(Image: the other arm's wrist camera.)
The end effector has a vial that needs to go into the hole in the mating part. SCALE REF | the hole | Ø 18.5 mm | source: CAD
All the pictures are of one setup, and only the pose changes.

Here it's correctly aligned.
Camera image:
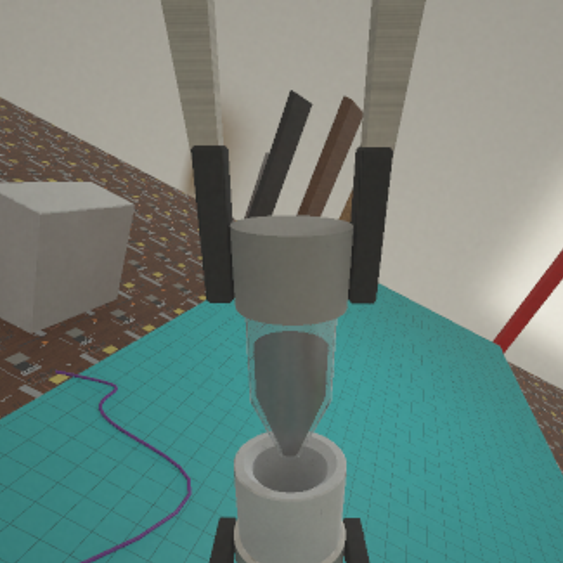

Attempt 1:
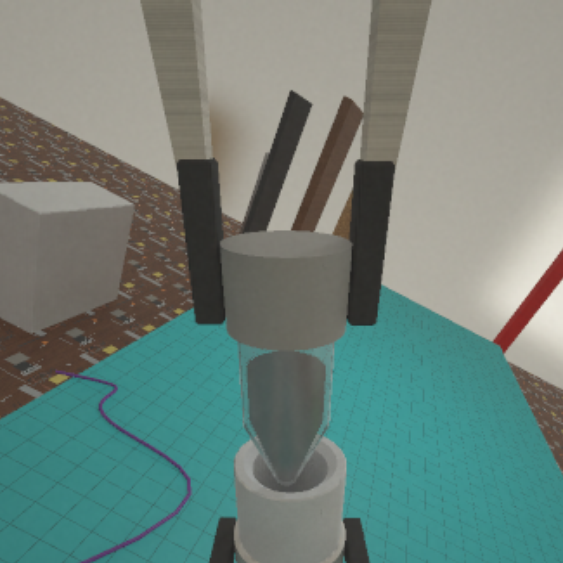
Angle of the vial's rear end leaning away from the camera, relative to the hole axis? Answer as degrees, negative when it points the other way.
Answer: 0

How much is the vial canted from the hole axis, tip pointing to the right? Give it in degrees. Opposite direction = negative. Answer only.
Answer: 0

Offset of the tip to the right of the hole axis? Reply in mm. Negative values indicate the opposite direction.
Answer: -0.9

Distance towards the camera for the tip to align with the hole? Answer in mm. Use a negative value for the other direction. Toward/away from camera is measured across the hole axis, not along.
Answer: -6.9

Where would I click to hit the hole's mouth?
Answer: [290, 460]

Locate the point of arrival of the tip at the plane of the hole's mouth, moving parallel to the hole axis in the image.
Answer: [286, 479]

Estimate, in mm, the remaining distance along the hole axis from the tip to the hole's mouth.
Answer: 0.1 mm

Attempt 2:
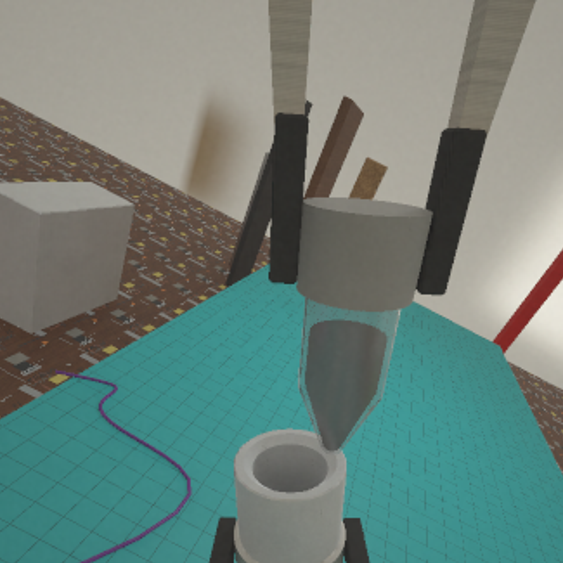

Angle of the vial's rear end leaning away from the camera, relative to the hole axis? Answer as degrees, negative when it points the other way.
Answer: 0

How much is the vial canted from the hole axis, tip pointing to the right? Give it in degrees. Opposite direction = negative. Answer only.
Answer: -3

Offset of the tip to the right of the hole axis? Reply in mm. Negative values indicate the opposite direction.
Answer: 9.5

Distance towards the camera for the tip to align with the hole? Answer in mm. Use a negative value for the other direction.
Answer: -1.5

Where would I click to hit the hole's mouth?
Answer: [290, 460]

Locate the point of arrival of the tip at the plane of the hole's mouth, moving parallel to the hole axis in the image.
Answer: [330, 466]

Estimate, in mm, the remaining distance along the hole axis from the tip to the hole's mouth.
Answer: 5.1 mm

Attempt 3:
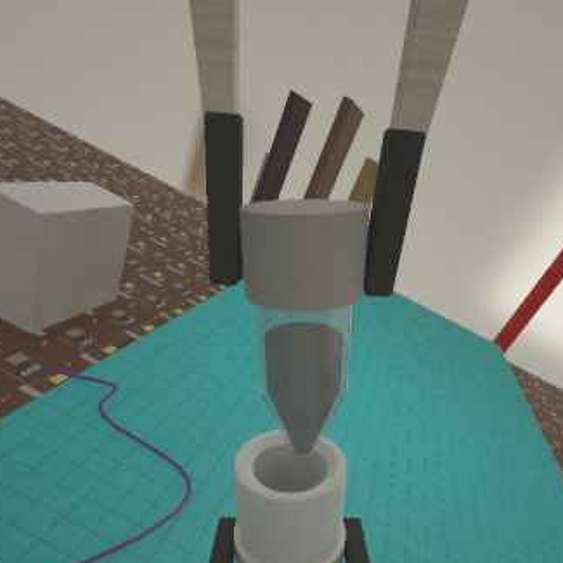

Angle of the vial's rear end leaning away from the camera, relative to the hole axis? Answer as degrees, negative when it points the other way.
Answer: 1

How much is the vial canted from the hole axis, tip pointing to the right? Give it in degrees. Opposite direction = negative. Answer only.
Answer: 1

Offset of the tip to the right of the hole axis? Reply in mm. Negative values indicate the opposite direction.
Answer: 3.0

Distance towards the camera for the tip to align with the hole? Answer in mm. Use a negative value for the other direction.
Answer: -3.2

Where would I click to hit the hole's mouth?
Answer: [290, 460]

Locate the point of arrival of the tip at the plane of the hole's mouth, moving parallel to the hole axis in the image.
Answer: [302, 469]

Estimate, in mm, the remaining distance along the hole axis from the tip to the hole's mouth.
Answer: 5.0 mm

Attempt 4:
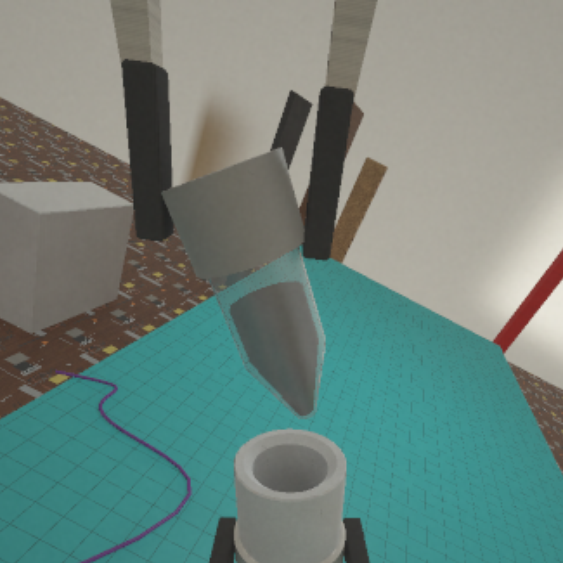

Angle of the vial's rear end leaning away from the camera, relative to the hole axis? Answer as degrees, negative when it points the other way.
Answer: 0

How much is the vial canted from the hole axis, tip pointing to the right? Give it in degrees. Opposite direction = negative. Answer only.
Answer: 18

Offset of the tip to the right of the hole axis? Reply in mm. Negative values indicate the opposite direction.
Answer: 3.6

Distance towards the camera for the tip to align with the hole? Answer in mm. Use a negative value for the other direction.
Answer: 1.7

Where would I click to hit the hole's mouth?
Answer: [290, 460]

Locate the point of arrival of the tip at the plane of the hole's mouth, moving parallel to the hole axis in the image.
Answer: [305, 456]

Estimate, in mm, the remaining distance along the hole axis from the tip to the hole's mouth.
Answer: 12.3 mm

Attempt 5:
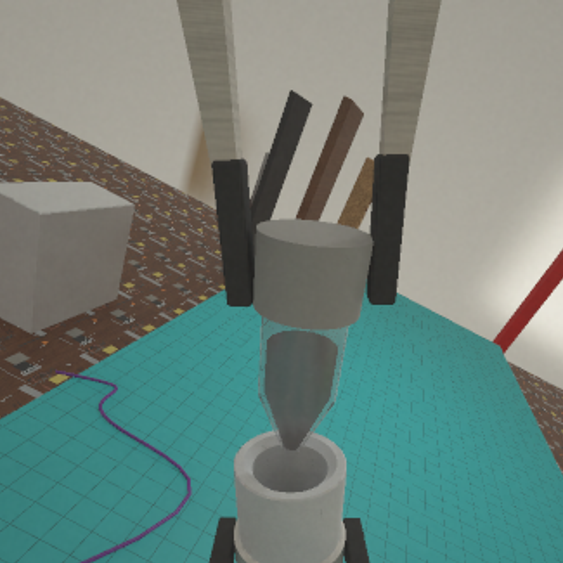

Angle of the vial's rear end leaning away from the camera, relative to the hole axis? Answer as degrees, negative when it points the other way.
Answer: -2

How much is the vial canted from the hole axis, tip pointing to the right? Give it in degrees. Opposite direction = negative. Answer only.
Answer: -5

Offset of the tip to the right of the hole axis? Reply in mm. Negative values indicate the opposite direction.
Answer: 0.1

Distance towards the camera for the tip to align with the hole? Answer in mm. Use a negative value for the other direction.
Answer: 4.3

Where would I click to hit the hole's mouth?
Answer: [290, 460]

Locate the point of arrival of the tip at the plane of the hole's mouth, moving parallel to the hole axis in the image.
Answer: [290, 449]

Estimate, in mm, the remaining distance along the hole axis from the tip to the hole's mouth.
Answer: 0.3 mm

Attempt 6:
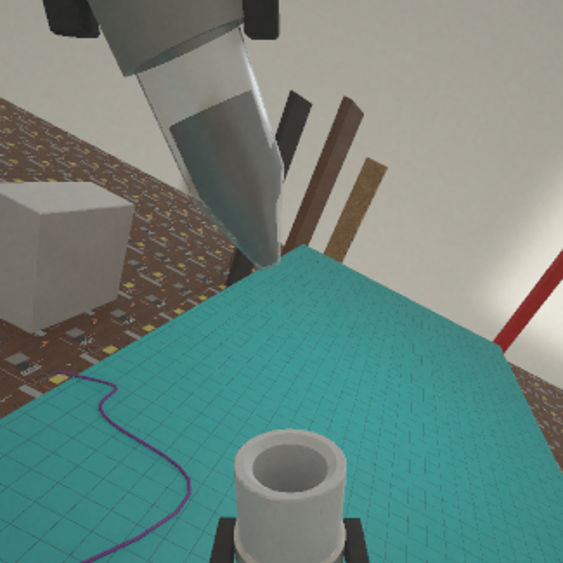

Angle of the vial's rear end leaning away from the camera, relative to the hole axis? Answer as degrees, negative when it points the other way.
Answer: -7

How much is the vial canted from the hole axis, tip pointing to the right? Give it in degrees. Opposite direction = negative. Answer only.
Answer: 20

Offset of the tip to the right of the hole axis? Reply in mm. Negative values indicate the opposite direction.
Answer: -4.1

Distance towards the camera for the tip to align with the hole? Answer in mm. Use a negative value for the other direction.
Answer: 11.0

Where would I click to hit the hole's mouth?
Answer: [290, 460]

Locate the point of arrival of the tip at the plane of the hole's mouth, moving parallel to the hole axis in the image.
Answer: [273, 433]

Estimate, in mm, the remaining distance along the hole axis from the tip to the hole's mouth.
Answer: 42.8 mm

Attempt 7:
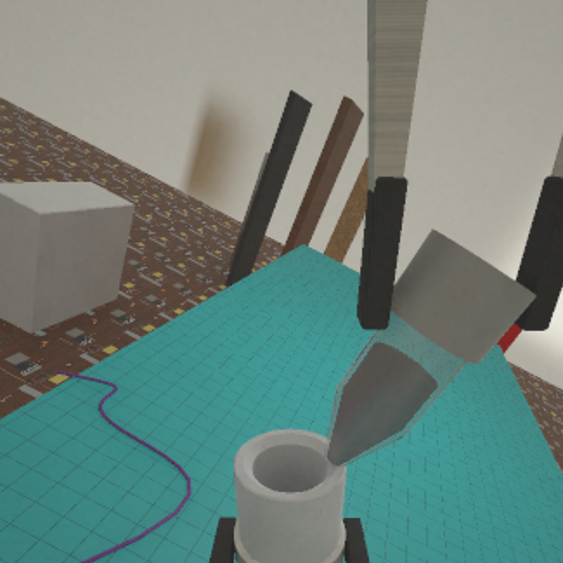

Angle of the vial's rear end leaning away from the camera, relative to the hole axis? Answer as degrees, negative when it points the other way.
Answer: 3

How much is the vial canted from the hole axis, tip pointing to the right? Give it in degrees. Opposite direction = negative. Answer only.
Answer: -28

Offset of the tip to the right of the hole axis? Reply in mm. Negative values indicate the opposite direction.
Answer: 9.8

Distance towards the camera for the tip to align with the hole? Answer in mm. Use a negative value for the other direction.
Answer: -3.2

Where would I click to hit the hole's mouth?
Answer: [290, 460]

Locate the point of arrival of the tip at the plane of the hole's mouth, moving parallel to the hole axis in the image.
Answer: [331, 470]

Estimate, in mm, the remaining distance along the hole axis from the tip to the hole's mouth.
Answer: 2.5 mm
